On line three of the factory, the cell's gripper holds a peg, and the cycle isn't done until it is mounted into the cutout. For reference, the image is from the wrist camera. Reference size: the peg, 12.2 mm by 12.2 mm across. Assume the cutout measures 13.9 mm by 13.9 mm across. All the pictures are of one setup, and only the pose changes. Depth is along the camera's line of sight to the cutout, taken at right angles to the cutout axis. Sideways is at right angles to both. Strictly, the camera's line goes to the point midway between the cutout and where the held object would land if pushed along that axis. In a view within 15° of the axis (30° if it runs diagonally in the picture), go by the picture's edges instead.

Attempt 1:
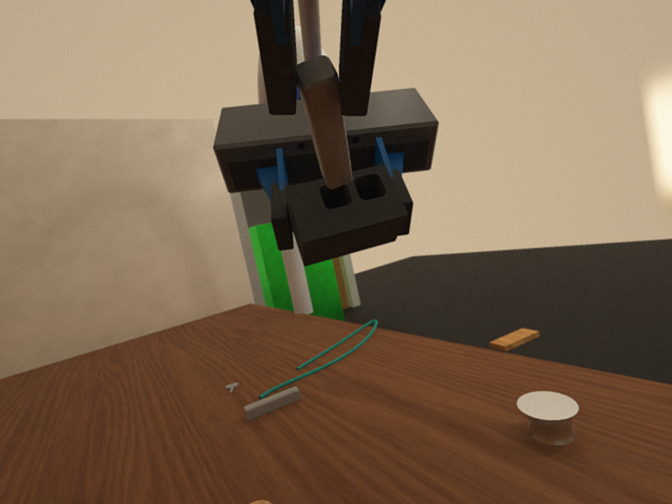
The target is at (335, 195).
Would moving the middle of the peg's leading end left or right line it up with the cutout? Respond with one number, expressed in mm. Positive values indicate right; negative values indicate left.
0.2
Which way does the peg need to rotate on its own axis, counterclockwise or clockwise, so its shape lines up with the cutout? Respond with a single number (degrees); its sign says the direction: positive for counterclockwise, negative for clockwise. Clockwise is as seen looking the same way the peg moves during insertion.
-2
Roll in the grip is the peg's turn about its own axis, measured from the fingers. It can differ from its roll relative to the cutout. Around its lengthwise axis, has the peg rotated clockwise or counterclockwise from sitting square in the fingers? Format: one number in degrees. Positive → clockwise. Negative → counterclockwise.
-19
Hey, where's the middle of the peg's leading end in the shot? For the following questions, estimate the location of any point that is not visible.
(337, 176)

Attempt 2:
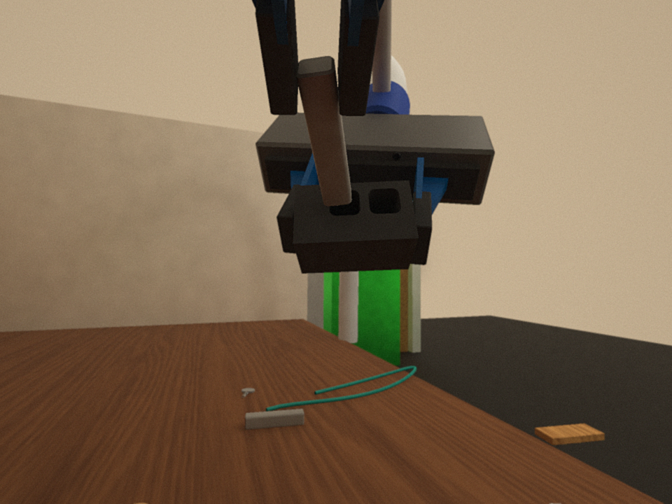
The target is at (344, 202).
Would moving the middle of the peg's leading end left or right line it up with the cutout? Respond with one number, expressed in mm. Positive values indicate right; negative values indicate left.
2.9
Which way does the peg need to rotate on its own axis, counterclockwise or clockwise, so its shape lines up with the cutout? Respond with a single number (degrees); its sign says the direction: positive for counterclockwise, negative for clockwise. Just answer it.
0
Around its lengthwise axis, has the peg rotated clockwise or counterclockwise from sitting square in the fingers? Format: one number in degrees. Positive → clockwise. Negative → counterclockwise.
1
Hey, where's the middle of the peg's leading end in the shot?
(337, 196)

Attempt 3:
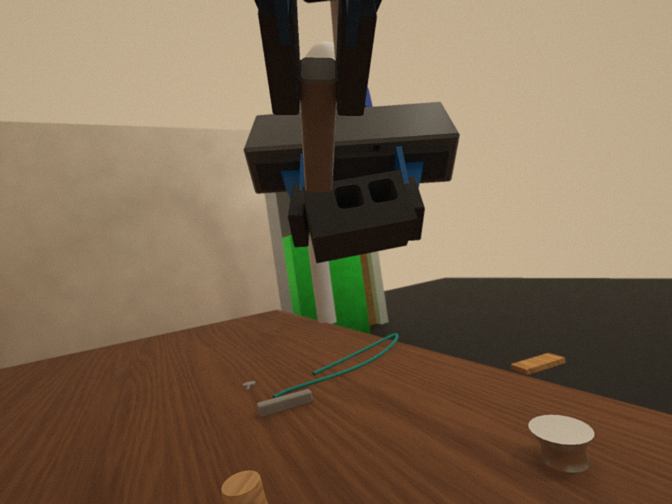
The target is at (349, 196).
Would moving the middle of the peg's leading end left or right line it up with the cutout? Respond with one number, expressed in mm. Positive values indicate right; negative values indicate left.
14.7
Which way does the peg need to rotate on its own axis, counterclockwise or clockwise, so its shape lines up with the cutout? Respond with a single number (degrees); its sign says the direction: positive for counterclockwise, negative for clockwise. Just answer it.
11
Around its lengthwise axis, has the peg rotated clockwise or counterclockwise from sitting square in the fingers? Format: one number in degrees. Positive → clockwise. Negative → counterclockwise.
0
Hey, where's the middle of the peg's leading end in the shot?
(318, 182)

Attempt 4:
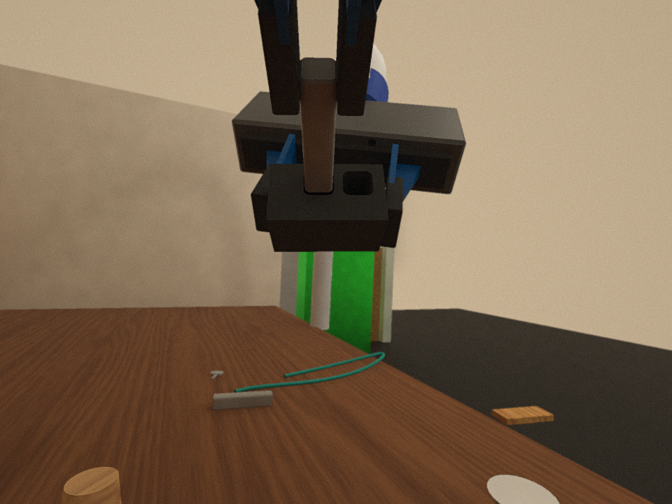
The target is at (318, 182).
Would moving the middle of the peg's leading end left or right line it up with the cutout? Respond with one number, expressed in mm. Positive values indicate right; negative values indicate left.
0.0
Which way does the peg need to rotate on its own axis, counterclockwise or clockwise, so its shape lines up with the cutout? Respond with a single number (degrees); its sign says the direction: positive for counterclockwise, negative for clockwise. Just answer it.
0
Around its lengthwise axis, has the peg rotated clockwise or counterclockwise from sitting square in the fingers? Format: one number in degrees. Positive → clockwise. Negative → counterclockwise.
0
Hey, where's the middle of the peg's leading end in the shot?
(318, 182)

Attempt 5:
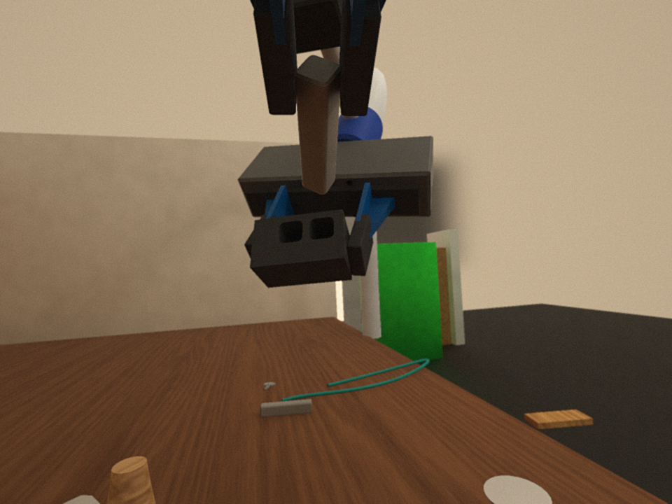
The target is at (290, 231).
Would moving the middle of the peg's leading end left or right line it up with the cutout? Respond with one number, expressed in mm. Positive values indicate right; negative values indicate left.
-22.9
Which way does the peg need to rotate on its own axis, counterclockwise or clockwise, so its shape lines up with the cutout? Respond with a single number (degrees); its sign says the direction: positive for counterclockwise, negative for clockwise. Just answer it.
29
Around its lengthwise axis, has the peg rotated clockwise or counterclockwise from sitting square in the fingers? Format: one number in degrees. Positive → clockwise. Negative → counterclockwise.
29
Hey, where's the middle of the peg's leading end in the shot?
(318, 182)

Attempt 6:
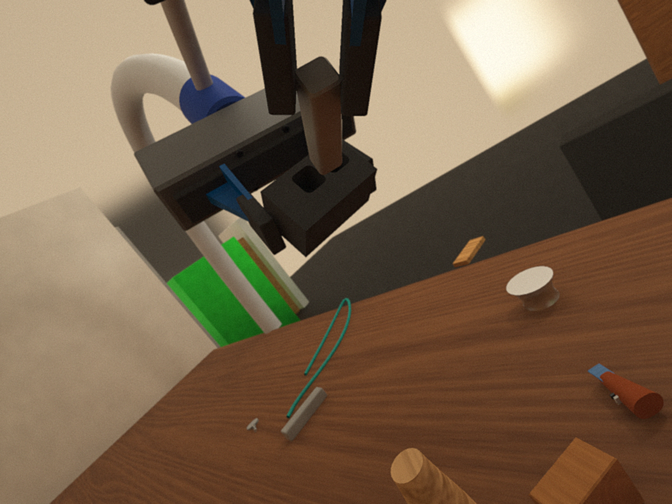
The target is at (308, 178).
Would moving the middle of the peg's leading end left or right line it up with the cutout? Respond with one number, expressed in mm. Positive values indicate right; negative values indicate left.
-7.9
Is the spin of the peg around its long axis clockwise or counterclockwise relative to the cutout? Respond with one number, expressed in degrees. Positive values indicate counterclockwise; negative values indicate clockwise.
-14
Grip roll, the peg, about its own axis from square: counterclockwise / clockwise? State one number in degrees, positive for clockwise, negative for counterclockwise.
-32
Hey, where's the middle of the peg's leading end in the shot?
(326, 160)

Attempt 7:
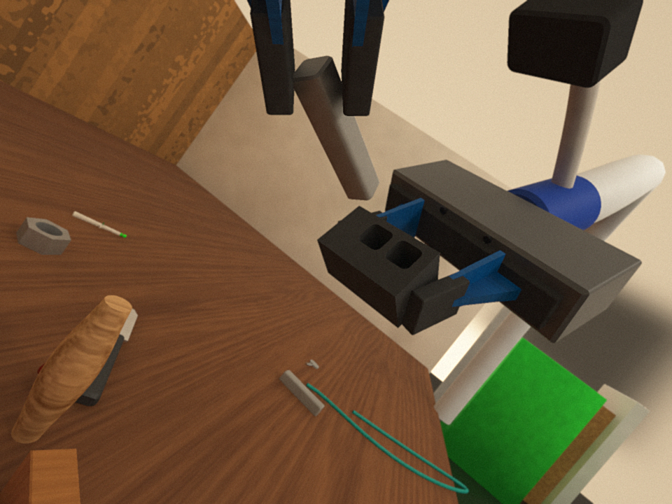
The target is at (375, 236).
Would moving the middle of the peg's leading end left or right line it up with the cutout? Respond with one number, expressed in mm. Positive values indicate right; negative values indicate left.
2.3
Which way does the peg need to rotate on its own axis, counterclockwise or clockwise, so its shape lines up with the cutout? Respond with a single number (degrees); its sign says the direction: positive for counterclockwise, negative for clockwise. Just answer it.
-20
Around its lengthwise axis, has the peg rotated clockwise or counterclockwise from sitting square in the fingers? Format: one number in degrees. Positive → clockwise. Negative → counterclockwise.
28
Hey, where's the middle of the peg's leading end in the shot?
(363, 190)

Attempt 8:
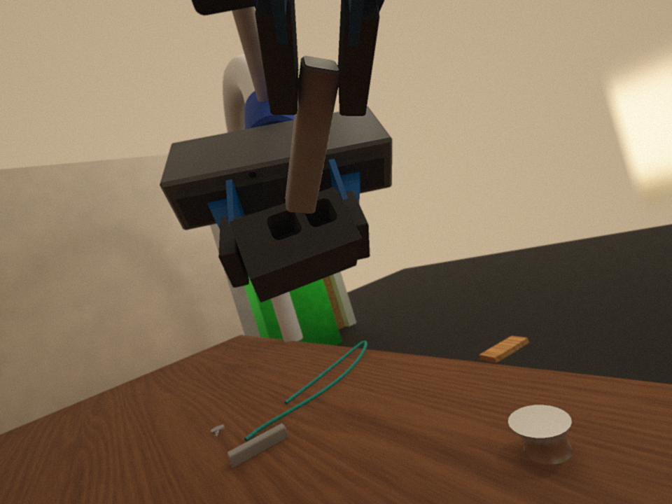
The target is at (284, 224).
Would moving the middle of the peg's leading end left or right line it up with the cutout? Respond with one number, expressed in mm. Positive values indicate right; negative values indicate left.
-8.0
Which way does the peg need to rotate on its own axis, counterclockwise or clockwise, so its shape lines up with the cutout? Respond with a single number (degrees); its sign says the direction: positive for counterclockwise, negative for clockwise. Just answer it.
18
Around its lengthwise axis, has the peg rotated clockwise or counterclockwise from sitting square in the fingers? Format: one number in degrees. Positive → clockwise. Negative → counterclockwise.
-6
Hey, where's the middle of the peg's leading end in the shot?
(299, 205)
